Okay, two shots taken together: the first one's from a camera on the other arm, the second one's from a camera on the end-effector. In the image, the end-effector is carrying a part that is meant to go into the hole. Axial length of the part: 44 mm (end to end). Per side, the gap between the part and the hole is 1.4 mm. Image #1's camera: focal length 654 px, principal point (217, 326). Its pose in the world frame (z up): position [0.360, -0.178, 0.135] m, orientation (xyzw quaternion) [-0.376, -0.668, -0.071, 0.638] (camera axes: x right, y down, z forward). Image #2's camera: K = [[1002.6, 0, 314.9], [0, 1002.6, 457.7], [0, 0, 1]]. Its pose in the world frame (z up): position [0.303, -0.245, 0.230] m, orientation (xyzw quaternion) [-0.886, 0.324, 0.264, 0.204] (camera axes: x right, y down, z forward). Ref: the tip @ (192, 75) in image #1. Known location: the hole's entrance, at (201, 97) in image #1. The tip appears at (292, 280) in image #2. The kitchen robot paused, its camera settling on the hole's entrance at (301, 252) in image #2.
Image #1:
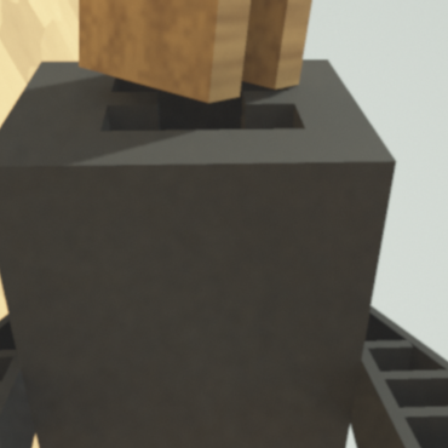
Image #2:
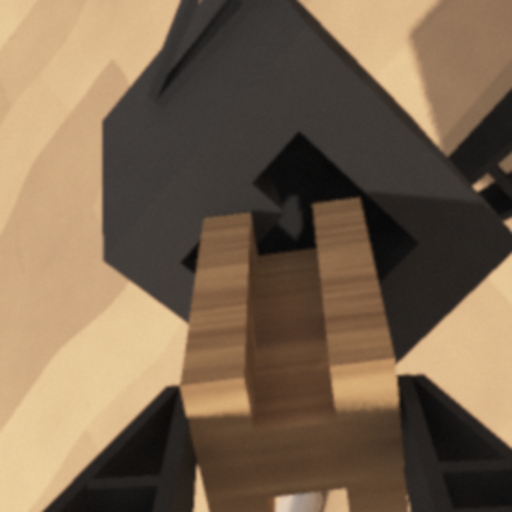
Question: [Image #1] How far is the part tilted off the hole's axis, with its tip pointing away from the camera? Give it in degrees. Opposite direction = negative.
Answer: -5.0

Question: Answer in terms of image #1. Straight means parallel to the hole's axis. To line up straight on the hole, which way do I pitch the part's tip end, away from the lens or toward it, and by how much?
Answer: Away from the lens, 5.0°

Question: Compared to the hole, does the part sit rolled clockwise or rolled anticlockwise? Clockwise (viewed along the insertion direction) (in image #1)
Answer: clockwise

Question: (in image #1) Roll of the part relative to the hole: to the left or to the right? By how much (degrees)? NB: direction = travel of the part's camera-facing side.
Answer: 38.7° left

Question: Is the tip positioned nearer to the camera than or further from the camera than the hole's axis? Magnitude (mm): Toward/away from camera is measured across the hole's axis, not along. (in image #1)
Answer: 3.4 mm further

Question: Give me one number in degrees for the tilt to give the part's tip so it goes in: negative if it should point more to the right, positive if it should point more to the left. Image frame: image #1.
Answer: -6.0°

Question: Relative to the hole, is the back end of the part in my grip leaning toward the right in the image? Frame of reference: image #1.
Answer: Yes

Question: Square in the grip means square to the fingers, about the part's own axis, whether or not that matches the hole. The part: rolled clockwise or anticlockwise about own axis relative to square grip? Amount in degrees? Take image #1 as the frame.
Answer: 5.4° anticlockwise
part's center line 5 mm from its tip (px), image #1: (195, 34)
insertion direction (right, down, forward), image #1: [-0.01, 0.80, 0.60]
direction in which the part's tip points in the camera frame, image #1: [-0.11, 0.85, 0.52]
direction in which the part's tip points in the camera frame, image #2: [-0.04, -0.56, 0.83]
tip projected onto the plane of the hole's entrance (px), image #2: (290, 274)
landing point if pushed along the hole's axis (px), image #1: (192, 89)

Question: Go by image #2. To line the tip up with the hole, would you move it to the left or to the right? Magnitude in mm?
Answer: 2.6 mm right

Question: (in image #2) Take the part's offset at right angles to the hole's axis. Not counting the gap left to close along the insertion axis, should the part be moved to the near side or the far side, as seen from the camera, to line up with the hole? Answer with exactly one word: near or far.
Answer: near
